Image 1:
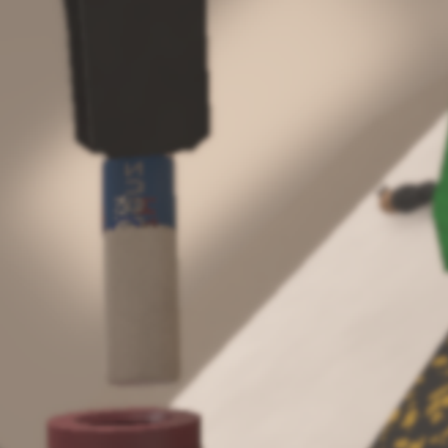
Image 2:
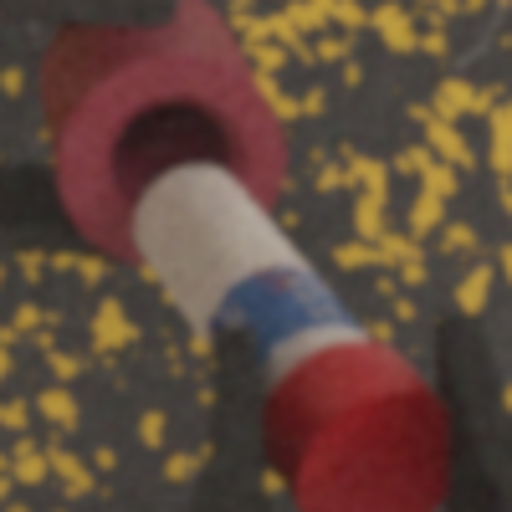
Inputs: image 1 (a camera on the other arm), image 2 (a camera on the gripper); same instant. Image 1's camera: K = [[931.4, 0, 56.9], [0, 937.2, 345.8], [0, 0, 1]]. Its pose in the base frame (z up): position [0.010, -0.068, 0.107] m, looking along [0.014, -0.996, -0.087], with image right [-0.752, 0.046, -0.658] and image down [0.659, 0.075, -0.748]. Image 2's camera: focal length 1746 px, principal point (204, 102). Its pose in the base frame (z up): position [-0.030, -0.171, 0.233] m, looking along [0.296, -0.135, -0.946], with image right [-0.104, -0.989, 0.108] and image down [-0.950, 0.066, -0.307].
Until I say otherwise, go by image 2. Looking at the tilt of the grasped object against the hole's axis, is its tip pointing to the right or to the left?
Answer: Left

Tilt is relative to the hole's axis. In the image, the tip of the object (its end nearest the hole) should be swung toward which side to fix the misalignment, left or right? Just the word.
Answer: right

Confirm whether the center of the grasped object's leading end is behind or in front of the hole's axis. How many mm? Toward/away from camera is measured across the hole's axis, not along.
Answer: Behind, 3 mm

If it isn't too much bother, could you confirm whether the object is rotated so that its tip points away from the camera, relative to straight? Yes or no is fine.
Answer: No

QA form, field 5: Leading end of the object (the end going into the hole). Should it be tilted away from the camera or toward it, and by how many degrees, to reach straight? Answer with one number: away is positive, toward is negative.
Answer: 6°
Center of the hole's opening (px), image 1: (123, 418)
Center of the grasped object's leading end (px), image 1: (143, 383)
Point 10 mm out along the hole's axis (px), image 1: (119, 341)
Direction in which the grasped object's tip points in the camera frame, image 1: [0.01, 0.99, -0.11]
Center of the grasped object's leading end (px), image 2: (186, 214)
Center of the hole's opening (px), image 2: (173, 165)
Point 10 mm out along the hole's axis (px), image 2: (190, 211)
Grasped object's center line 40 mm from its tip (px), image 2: (378, 467)
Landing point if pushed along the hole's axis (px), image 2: (179, 194)
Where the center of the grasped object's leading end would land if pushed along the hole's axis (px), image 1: (144, 416)

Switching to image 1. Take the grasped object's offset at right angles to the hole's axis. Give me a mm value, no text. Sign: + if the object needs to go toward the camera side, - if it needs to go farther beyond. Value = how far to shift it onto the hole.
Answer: 1

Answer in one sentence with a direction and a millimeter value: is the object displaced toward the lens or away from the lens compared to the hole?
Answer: It is displaced 1 mm away from the lens.
